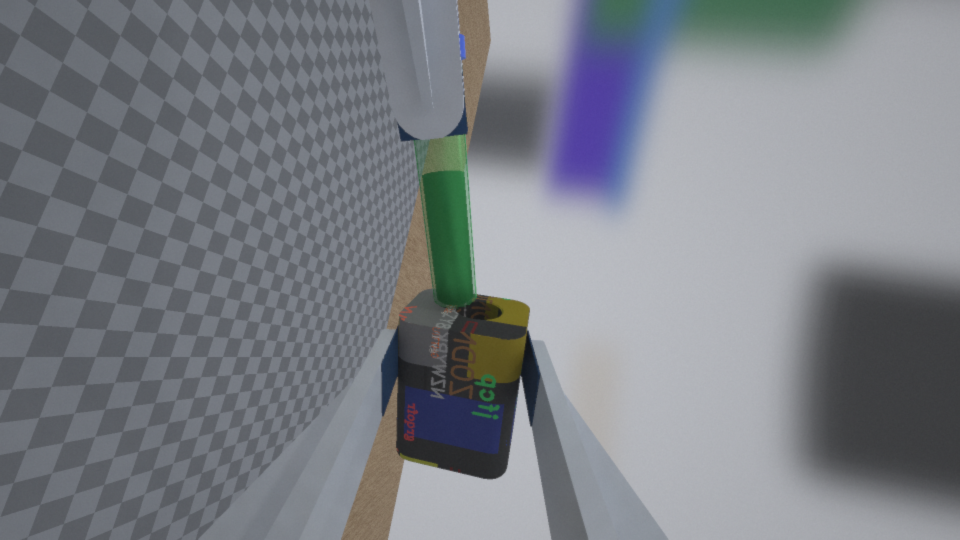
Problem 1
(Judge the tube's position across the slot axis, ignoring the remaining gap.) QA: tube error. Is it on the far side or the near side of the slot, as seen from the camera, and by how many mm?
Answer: Far side, 2.6 mm
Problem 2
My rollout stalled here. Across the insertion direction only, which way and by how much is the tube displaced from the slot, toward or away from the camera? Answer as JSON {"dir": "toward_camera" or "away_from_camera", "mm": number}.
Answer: {"dir": "away_from_camera", "mm": 2.6}
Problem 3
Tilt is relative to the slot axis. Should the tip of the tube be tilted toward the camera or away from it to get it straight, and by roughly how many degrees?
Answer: Toward the camera, 7°
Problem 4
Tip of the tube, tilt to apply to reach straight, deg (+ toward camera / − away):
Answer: 7°
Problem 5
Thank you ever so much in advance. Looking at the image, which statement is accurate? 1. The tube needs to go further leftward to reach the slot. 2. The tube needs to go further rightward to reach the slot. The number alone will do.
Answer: 2
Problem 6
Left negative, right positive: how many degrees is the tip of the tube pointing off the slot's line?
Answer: 8°
